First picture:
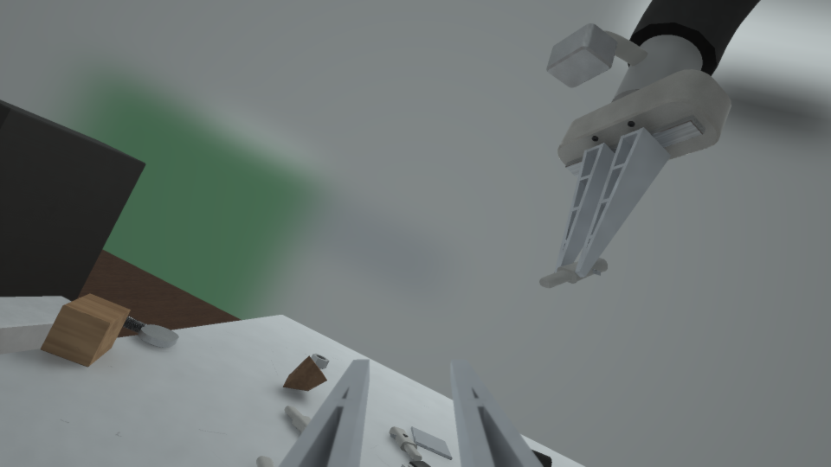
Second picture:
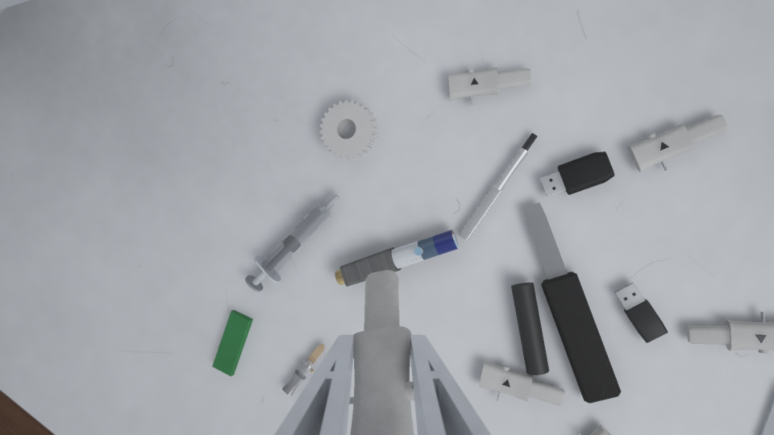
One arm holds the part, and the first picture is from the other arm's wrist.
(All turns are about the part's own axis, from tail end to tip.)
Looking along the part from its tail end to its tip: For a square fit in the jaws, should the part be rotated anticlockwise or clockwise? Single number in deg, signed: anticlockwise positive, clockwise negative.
-21
